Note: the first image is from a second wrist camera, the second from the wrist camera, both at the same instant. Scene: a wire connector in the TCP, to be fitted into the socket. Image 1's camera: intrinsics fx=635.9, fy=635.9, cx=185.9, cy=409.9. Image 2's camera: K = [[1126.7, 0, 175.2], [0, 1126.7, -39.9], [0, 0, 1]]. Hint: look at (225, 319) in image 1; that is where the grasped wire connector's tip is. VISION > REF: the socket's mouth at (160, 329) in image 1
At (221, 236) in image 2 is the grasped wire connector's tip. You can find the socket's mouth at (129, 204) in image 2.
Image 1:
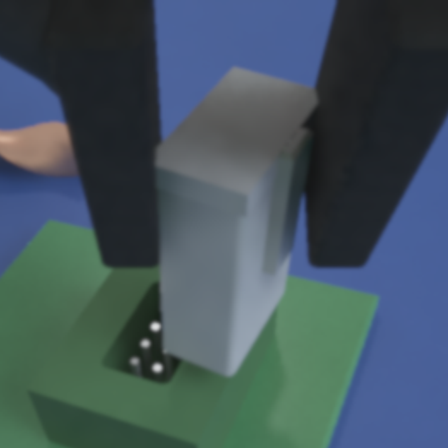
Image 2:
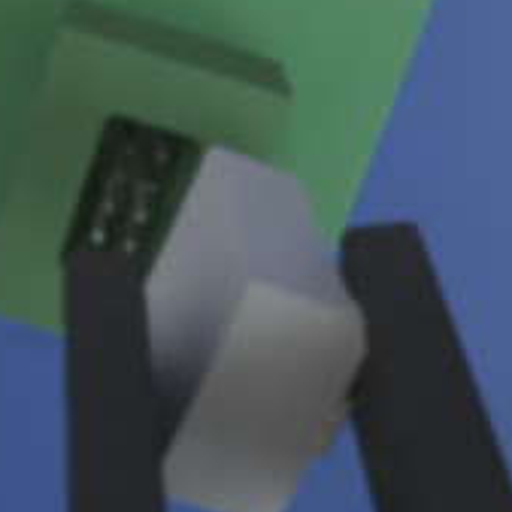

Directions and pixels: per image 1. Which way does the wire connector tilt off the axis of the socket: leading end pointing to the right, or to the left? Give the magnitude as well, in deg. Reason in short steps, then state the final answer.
Leading end at (225, 319)
20 mm back along its center line: (237, 162)
If it were straight, that would be at (223, 158)
The difference has a component of 13.0 px to the right
At about 11.4 px/mm, that's 13.0 / 11.4 = 1.1 mm
Its rear end leans asin(1.1 / 20) = 3° that way, so its leading end points to the left
Final answer: 3° left

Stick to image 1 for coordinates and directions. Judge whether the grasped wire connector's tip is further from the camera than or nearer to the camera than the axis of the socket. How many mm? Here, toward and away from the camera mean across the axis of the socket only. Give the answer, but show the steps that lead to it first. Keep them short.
Image 1: leading end at (225, 319), socket at (160, 329)
Image 2: leading end at (221, 236), socket at (129, 204)
Let g be the gap along the axis, d the offset away from image 1's camera, and s the offset to the right in image 1
s ≈ 7.7 mm
In image 1 it looks 0.1 mm out along the axis: 0.7 g + 0.71 d - 0.05 s = 0.1
In image 2 it looks 2.3 mm out along the axis: 0.42 g - 0.89 d - 0.17 s = 2.3
Solving: g = 3.3 mm, d = -2.5 mm
Final answer: 2.5 mm nearer

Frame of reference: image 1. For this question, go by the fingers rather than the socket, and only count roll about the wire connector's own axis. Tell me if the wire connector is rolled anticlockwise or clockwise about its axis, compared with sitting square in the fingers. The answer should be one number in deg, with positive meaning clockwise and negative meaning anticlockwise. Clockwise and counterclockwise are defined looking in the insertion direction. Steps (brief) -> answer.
Across its leading end, its midline runs from (192, 307) to (260, 332)
Square in the fingers, that would run from (188, 319) to (263, 319)
So it's rolled about 28° clockwise
Final answer: 28

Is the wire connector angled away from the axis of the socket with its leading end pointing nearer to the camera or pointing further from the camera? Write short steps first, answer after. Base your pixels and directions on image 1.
Leading end at (225, 319)
20 mm back along its center line: (237, 162)
If it were straight, that would be at (223, 158)
The difference has a component of 4.2 px nearer to the camera
At about 6.51 px/mm, that's 4.2 / 6.51 = 0.6 mm
Its rear end leans asin(0.6 / 20) = 2° that way, so its leading end points further from the camera
Final answer: Further

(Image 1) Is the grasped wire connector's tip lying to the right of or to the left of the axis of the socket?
Right

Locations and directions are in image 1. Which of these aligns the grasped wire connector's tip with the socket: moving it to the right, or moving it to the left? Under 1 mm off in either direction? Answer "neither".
Left

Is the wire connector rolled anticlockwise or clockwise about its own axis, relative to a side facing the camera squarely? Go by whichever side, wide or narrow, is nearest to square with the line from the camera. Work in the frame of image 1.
Clockwise

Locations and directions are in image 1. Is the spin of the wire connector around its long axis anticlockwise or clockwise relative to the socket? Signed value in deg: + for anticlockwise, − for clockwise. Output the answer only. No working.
-5
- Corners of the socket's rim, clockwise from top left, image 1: (153, 279), (218, 296), (168, 386), (98, 365)
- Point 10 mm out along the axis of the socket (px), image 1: (152, 264)
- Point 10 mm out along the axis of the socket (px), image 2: (126, 258)
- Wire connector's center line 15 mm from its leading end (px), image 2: (245, 335)
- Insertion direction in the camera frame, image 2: [-0.02, -0.22, 0.98]
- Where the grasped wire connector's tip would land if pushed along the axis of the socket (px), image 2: (219, 219)
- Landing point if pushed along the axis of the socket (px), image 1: (226, 339)

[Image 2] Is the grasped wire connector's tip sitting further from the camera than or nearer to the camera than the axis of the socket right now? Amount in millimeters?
1.7 mm further

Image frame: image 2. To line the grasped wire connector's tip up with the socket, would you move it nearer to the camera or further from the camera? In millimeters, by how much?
1.7 mm nearer
